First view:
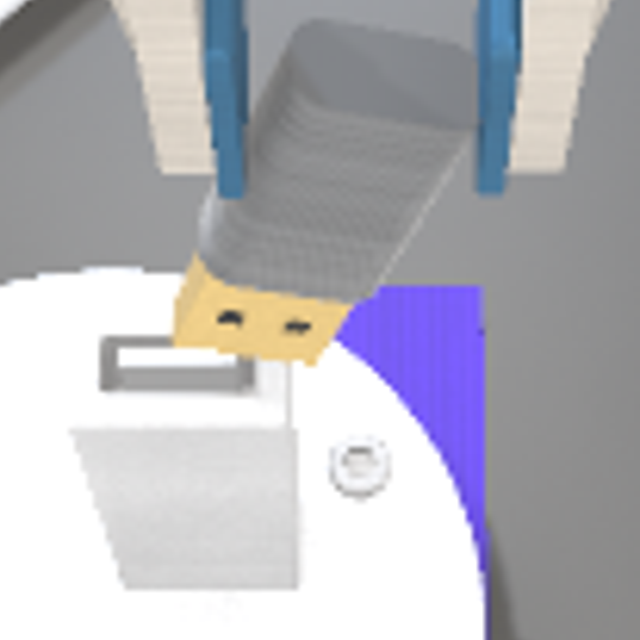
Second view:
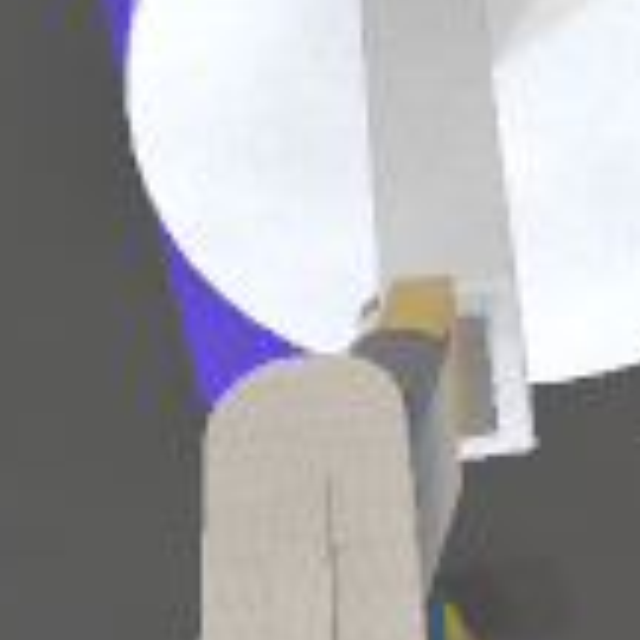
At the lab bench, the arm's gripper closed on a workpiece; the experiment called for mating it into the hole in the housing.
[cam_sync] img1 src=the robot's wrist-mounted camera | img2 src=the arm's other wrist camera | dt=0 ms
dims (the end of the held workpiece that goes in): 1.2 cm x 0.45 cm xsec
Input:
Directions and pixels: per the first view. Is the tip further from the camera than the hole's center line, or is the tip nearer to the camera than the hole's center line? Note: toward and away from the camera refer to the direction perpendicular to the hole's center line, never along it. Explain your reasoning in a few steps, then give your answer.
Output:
The first view: tip at [244, 333], hole at [176, 364]
The second view: tip at [430, 349], hole at [459, 379]
Let g be the gap along the axis, d the offset away from the first view's camera, and s the offset to the right in the first view
s ≈ 5.8 mm
In the first view it looks 1.3 mm out along the axis: 0.35 g + 0.93 d - 0.04 s = 1.3
In the second view it looks -2.5 mm out along the axis: 0.68 g + 0.15 d - 0.72 s = -2.5
Solving: g = 2.3 mm, d = 0.8 mm
Final answer: further
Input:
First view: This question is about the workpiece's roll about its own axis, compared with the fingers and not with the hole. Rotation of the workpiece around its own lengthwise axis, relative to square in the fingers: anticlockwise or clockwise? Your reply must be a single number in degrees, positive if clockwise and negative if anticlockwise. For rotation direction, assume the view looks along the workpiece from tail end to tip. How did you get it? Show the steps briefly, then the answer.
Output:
Across its tip, its midline runs from [171, 323] to [315, 344]
Square in the fingers, that would run from [171, 321] to [315, 345]
So it's rolled about 2° anticlockwise
Final answer: -2
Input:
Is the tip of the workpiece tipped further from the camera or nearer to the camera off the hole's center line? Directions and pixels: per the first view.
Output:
nearer
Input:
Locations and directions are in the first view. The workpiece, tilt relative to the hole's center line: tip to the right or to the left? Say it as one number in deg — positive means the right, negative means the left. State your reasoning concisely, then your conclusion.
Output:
Tip at [244, 333]
30 mm back along its center line: [362, 122]
If it were straight, that would be at [224, 177]
The difference has a component of 147.2 px to the right
At about 14.37 px/mm, that's 147.2 / 14.37 = 10.2 mm
Its tail end leans asin(10.2 / 30) = 20° that way, so its tip points to the left
Final answer: -20
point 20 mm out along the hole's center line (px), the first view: [156, 269]
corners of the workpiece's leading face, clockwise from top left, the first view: [171, 299], [315, 320], [316, 368], [171, 347]
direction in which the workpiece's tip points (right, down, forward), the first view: [-0.31, 0.47, 0.83]
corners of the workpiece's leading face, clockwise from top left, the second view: [392, 277], [452, 273], [467, 420], [409, 423]
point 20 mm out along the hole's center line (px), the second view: [476, 566]
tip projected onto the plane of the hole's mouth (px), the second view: [428, 329]
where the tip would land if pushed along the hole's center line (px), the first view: [245, 344]
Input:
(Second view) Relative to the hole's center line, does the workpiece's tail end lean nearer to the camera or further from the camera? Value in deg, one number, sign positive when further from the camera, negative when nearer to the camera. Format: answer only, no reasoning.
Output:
-18
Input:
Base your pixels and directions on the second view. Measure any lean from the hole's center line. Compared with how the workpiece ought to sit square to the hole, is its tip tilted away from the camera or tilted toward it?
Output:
Away from the camera
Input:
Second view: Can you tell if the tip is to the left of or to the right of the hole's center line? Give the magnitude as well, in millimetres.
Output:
left, 2.0 mm
